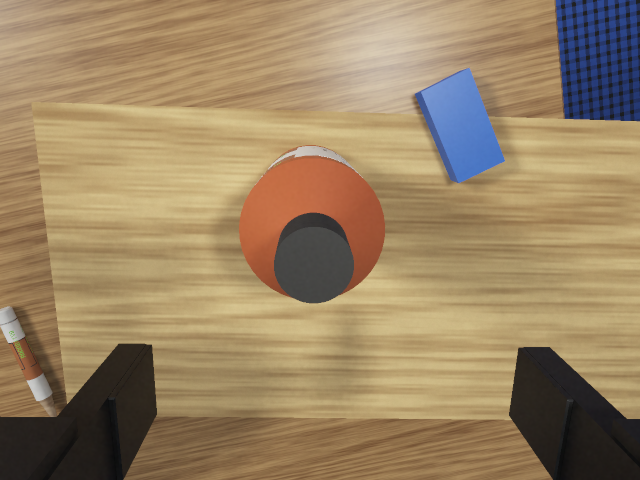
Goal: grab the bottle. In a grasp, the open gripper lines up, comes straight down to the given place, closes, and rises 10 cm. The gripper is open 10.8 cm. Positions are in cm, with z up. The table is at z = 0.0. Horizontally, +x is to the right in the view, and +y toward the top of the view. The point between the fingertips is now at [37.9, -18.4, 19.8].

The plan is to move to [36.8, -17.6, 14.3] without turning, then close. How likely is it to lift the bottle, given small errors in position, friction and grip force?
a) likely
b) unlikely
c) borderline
c

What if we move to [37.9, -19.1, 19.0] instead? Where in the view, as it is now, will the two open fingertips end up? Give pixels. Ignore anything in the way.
[163, 384] and [498, 386]

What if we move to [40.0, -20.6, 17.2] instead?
[240, 393] and [530, 394]

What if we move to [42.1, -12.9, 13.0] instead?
[298, 168] and [555, 174]

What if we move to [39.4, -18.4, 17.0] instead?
[220, 336] and [518, 339]
